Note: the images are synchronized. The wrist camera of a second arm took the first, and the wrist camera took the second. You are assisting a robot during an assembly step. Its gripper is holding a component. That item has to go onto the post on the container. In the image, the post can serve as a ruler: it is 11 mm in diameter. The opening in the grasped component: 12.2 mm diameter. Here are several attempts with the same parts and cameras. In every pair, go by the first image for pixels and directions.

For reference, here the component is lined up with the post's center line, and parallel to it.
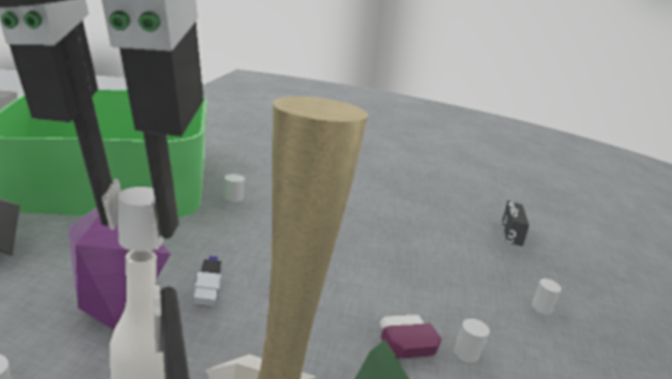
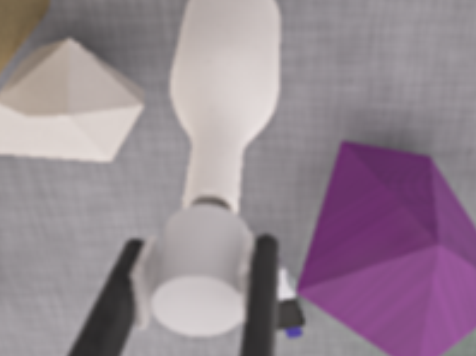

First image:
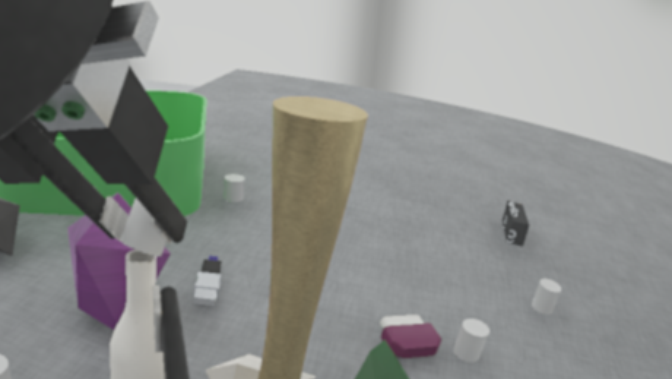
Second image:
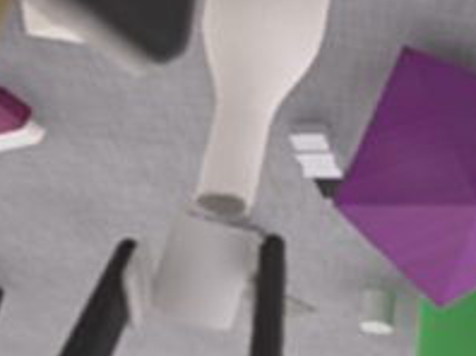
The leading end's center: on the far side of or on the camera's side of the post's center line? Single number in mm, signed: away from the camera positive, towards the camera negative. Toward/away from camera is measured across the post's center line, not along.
-0.2

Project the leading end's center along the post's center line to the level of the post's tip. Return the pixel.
(140, 256)

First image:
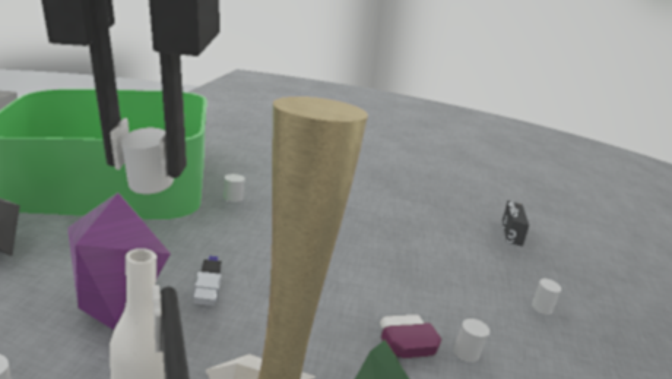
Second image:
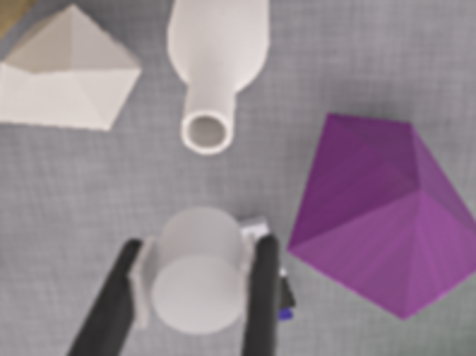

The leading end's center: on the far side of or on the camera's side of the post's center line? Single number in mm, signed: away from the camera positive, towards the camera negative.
8.0

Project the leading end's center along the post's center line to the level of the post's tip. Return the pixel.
(150, 245)

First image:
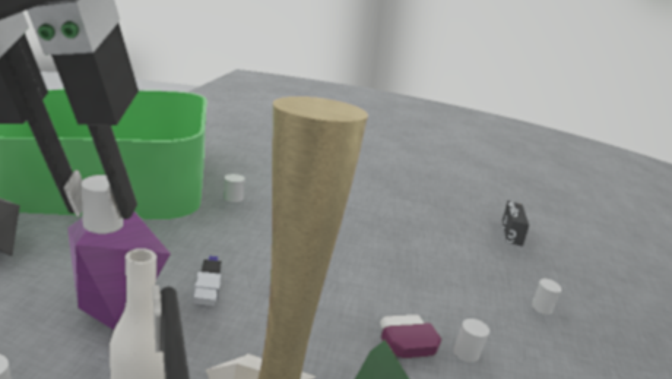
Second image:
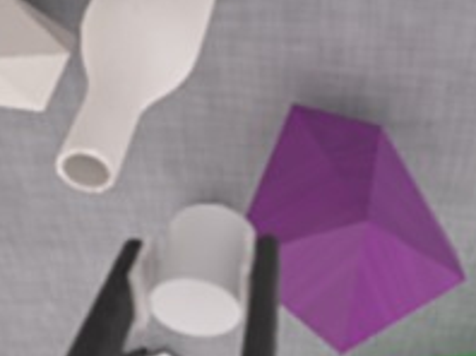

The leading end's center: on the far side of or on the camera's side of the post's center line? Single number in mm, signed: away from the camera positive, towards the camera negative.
21.9

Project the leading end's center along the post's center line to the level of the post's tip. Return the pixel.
(103, 230)

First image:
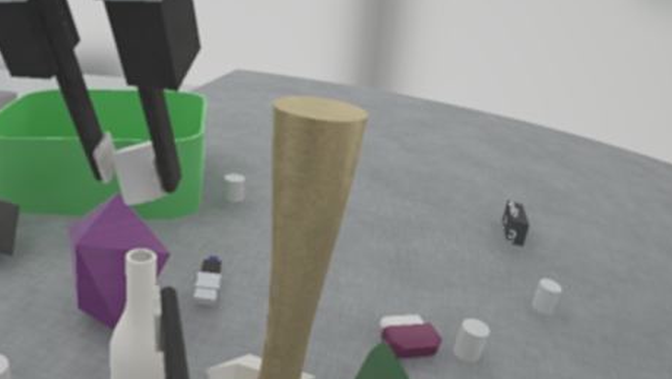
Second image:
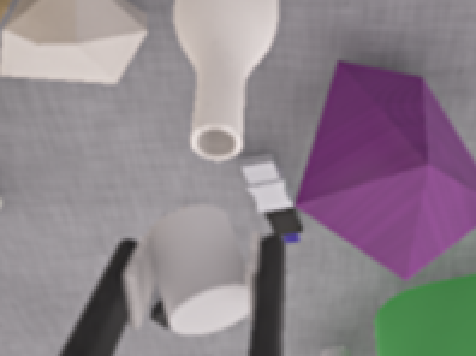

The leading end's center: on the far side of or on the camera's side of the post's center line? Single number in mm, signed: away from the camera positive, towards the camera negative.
-4.1

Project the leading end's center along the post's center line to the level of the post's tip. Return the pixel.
(147, 261)
